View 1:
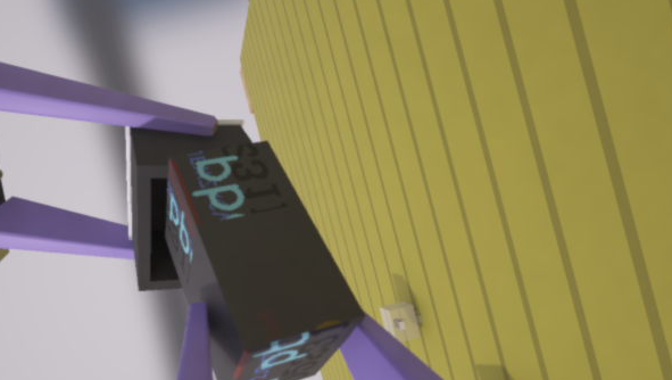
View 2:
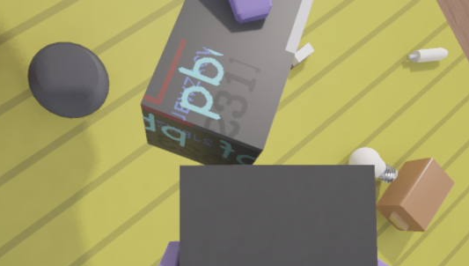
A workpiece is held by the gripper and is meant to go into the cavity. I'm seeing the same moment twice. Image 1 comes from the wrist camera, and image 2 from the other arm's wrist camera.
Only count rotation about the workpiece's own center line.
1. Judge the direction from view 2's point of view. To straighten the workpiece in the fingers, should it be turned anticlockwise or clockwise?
clockwise

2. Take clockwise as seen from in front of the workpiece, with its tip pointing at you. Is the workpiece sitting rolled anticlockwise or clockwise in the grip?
anticlockwise
